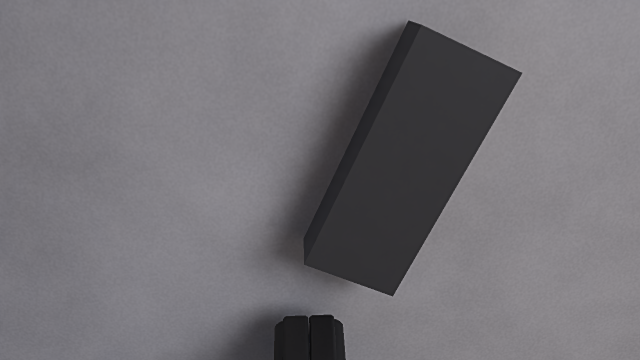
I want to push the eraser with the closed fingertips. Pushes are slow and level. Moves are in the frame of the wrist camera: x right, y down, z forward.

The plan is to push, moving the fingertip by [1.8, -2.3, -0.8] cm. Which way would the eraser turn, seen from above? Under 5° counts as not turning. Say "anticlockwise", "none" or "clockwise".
anticlockwise
